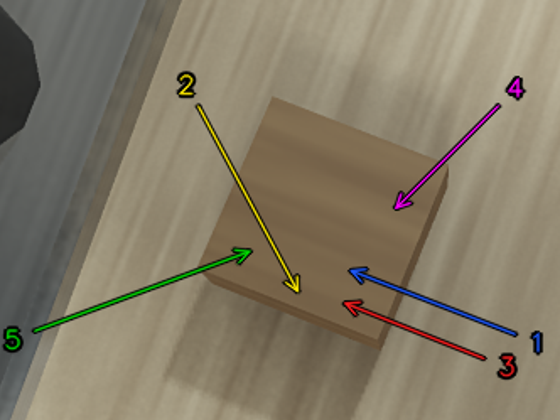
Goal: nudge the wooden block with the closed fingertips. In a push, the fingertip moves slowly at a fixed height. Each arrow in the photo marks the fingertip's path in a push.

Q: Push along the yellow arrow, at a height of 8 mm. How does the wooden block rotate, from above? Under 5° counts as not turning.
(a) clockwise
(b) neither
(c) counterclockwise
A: c
